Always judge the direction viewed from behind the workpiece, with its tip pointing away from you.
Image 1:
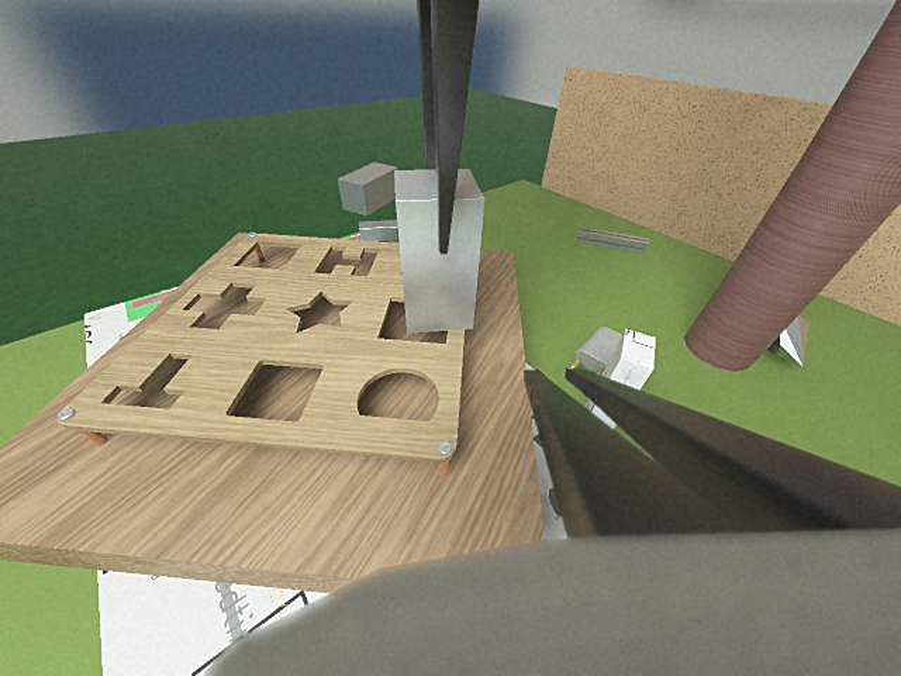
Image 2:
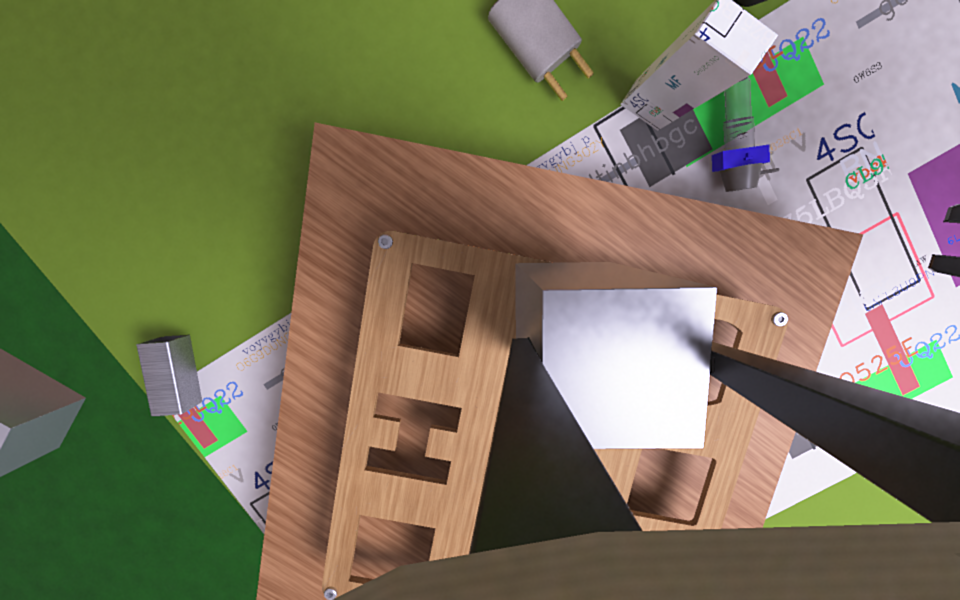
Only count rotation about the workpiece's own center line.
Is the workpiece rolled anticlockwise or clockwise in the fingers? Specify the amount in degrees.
Clockwise, 1°
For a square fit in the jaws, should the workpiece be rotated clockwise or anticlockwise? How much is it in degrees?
Anticlockwise, 1°
